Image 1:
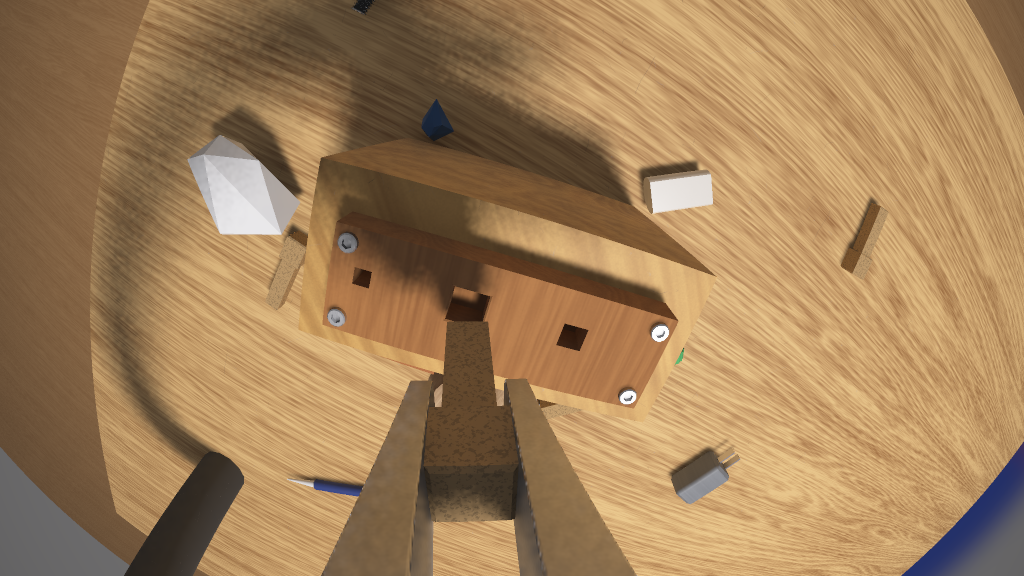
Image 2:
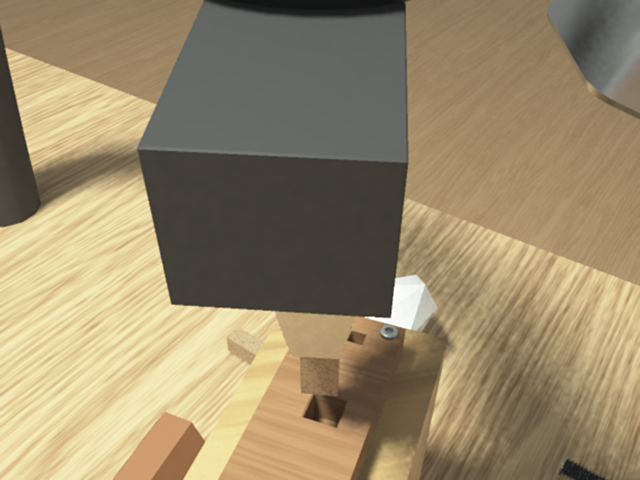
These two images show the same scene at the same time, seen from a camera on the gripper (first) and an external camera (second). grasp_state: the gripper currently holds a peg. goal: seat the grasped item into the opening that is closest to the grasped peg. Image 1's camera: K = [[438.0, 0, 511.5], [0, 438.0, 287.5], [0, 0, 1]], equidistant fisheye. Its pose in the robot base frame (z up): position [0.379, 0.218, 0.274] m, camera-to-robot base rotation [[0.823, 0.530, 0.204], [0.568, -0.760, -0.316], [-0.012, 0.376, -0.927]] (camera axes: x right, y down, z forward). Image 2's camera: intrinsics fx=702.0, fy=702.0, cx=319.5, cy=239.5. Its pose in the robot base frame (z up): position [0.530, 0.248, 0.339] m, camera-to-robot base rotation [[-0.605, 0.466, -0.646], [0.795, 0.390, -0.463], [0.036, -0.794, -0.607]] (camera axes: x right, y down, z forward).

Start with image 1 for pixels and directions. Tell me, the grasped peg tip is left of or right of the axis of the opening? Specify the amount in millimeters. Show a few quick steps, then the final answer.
Leading end at (467, 338), opening at (467, 308)
Gap along the axis ≈ 15.9 mm
Pushed straight in, it lands at (472, 314)
Its miss has a component of 6.9 px right
Scale that way ≈ 3.06 px/mm
Offset = 6.9 / 3.06 = 2.3 mm
So: right, 2.3 mm
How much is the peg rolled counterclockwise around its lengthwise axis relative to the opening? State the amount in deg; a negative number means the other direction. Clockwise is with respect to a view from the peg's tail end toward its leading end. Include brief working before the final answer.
Across its leading end, its midline runs from (450, 338) to (485, 337)
Matched to the opening, that would run from (450, 334) to (484, 341)
So it's rolled about 15° counterclockwise
So: 15
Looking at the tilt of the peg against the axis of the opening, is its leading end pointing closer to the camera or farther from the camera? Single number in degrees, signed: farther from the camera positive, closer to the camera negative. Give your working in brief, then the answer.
If it were straight, the peg would be seen about 29° from end-on
It's seen about 30° from end-on
Its tail end leans 30 - 29 = 1° farther from the camera, so its leading end points closer to the camera
So: -1
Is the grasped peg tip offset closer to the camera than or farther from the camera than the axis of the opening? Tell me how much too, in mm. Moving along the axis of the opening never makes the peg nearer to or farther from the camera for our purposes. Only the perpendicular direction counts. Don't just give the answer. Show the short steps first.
Image 1: leading end at (467, 338), opening at (467, 308)
Image 2: leading end at (320, 380), opening at (325, 408)
Let g be the gap along the axis, d the offset away from image 1's camera, and s the offset to the right in image 1
s ≈ 2.3 mm
In image 1 it looks 8.4 mm out along the axis: 0.43 g + 0.9 d - 0.02 s = 8.4
In image 2 it looks 8.7 mm out along the axis: 0.63 g + 0.18 d - 0.75 s = 8.7
Solving: g = 16.1 mm, d = 1.7 mm
So: farther, 1.7 mm
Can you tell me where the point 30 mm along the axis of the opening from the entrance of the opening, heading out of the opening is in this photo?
(455, 355)
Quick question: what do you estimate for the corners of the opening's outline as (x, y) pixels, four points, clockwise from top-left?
(453, 286), (490, 297), (480, 329), (444, 319)
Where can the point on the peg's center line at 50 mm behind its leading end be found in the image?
(471, 462)
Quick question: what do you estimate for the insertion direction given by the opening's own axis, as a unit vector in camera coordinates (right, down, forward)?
[0.01, -0.38, 0.93]
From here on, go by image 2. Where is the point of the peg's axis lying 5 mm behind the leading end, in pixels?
(320, 371)
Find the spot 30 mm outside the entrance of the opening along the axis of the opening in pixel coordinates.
(329, 347)
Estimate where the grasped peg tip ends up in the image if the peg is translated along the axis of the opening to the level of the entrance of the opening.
(318, 411)
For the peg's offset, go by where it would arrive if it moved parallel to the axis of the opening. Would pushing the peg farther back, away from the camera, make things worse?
No
